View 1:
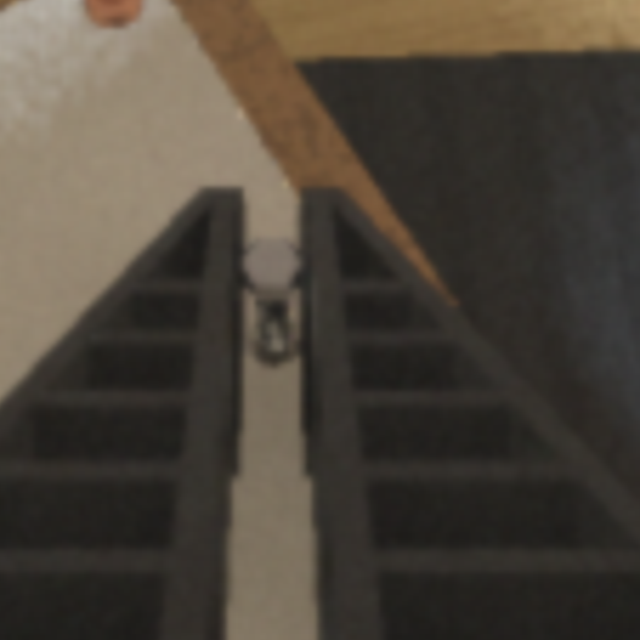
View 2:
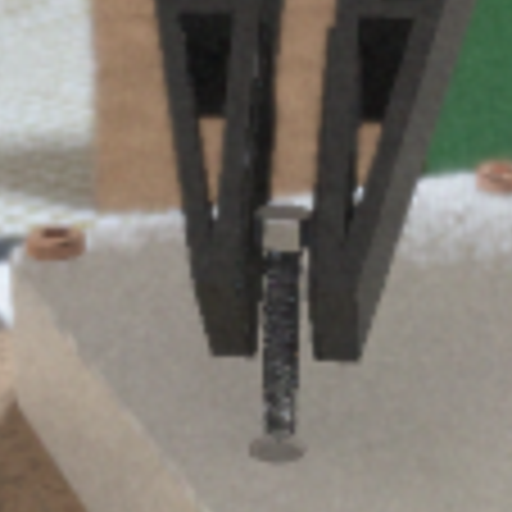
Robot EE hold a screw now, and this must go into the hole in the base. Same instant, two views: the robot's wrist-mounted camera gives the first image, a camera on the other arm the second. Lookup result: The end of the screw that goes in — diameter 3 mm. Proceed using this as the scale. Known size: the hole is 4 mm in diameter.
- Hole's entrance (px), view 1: (274, 341)
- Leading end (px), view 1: (274, 336)
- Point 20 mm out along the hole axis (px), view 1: (274, 249)
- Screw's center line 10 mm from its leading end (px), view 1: (272, 298)
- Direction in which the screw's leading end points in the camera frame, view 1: [0.02, 0.53, 0.85]
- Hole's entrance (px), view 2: (278, 448)
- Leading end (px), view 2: (278, 432)
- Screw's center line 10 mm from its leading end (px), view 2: (282, 315)
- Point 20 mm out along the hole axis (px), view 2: (281, 213)
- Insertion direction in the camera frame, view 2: [-0.03, 0.89, 0.45]
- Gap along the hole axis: 0.0014 m
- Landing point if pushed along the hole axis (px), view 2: (278, 448)
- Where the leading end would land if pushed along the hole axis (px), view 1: (274, 342)
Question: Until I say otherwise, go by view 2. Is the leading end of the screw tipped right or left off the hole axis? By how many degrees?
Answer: 1° left
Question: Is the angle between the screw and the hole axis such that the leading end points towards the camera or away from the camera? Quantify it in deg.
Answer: 3° towards
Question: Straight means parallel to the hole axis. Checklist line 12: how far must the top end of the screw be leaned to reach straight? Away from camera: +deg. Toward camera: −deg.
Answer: -3°
